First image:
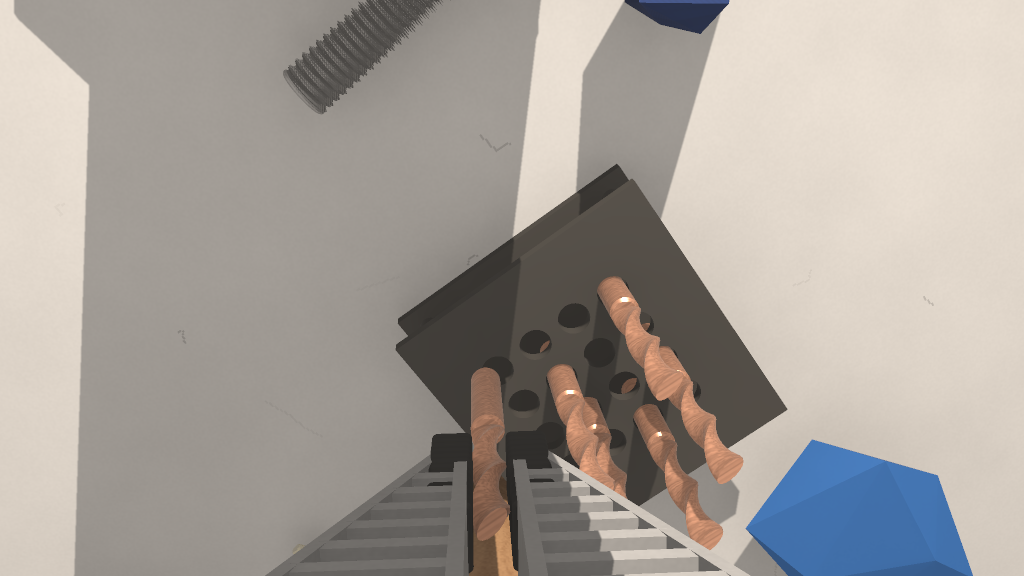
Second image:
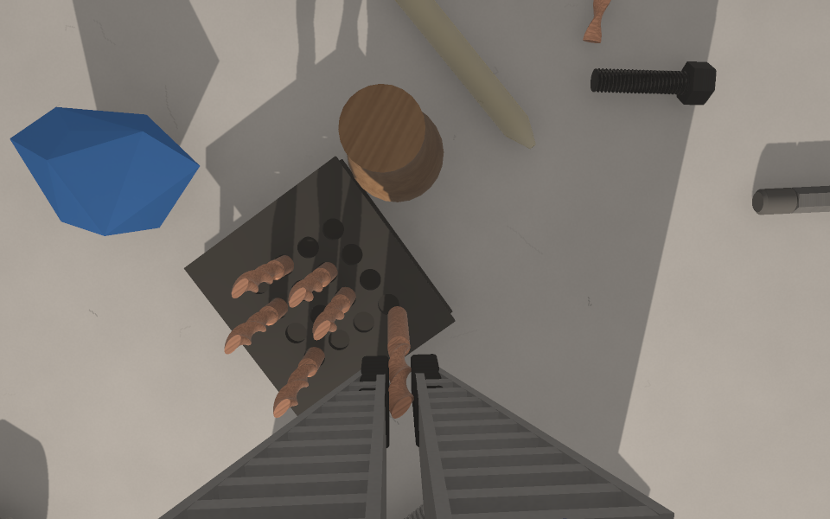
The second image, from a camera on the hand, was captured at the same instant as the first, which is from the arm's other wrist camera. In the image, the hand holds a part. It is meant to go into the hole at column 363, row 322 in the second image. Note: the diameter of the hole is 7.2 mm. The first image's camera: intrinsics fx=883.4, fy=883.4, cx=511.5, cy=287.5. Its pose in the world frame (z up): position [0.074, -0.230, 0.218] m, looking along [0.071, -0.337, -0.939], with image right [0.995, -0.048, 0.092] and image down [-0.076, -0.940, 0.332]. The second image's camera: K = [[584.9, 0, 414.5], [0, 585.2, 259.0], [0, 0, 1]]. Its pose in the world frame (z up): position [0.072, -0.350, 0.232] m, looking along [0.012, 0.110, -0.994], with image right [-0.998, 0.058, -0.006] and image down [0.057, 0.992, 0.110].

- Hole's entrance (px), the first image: [535, 344]
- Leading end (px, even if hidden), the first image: [485, 380]
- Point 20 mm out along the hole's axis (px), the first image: [547, 384]
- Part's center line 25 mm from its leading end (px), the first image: [487, 424]
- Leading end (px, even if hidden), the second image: [397, 314]
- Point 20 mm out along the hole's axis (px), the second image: [357, 336]
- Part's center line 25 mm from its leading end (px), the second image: [398, 343]
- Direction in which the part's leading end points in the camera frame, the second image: [-0.04, -0.22, 0.97]
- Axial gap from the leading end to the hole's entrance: 8.5 mm
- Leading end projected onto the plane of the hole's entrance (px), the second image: [398, 309]
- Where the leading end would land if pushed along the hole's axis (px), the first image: [483, 364]
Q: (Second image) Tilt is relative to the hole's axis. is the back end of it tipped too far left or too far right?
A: right
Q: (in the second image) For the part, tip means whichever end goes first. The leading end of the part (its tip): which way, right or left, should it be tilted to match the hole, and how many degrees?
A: Right, 3°
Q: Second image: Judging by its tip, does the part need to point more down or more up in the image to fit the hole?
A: down
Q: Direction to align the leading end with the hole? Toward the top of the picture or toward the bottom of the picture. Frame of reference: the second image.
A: Down
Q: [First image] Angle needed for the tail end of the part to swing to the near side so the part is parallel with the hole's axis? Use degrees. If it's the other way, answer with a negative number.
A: -7
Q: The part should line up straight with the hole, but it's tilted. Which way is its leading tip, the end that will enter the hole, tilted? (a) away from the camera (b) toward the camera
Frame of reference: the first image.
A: a
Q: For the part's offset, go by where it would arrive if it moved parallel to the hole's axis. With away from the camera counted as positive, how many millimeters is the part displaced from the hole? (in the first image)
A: 1.7 mm
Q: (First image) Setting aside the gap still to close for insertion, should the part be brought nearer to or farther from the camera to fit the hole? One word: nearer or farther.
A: nearer
